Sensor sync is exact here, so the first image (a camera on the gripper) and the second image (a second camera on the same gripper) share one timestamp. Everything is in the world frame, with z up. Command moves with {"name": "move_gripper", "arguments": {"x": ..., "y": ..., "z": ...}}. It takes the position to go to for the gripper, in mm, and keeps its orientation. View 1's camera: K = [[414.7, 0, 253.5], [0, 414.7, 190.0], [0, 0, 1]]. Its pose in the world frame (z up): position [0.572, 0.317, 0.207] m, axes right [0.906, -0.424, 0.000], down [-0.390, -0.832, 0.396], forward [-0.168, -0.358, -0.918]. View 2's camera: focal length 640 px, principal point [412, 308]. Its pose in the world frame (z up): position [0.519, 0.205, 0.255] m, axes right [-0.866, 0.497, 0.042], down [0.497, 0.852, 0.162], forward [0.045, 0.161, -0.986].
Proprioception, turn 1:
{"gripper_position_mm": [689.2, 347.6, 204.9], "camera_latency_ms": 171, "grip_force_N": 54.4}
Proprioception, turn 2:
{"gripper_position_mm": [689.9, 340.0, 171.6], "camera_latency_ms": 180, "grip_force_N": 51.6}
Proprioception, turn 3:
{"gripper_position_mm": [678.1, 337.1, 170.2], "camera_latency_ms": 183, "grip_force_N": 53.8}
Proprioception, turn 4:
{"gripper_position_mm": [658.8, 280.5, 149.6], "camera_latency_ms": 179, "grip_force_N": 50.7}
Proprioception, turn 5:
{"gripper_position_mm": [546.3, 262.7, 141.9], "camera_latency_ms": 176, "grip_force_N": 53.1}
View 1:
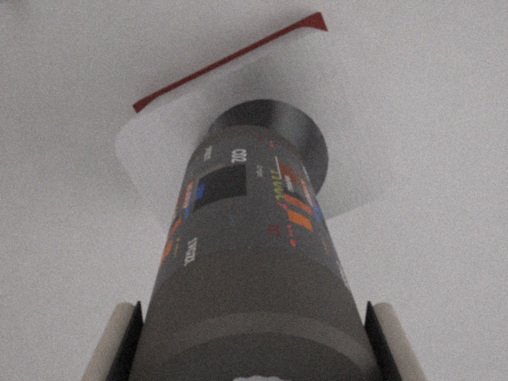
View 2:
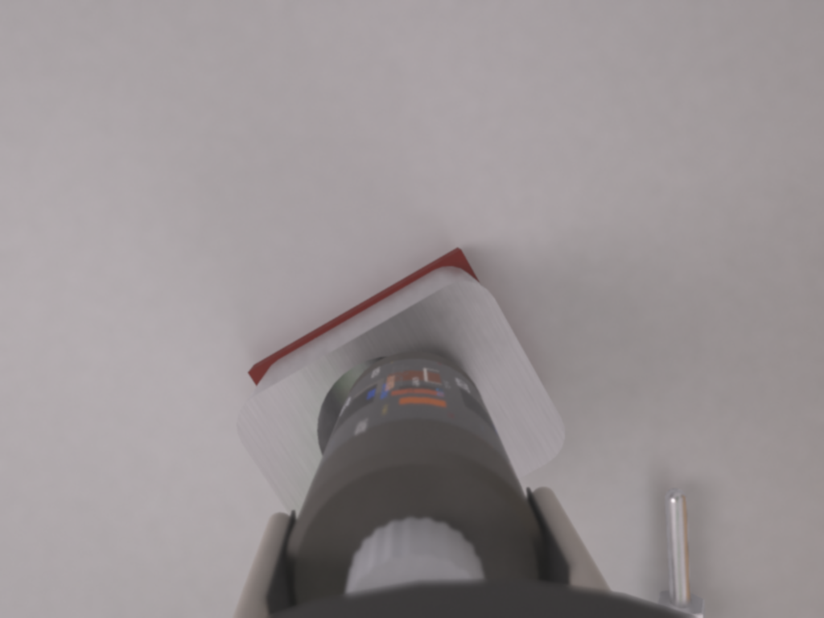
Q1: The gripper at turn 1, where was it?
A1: [689.2, 347.6, 204.9]

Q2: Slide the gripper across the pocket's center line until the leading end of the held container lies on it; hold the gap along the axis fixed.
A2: {"name": "move_gripper", "arguments": {"x": 554.2, "y": 264.0, "z": 141.9}}
